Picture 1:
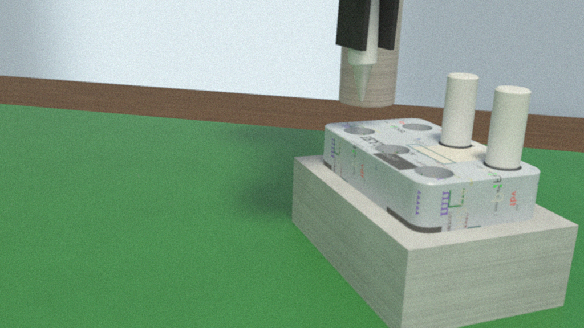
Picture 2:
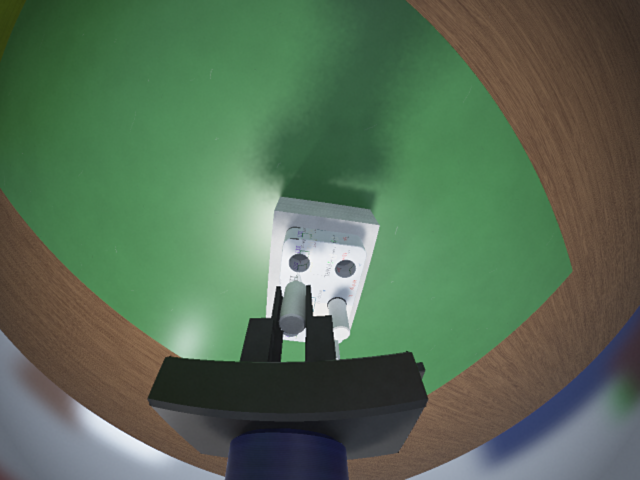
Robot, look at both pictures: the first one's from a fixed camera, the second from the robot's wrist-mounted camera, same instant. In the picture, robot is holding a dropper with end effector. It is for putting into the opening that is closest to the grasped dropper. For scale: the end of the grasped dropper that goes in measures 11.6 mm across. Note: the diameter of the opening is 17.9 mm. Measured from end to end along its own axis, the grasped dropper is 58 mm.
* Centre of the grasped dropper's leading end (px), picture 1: (361, 101)
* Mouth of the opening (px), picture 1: (359, 130)
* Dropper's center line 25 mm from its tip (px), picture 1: (362, 56)
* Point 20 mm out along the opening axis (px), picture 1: (361, 96)
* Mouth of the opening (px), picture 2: (299, 263)
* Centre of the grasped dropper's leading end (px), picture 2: (298, 274)
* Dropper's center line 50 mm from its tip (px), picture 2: (293, 316)
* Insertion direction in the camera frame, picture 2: [-0.02, -0.42, 0.91]
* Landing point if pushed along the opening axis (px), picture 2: (299, 263)
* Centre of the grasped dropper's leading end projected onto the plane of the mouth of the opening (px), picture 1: (359, 130)
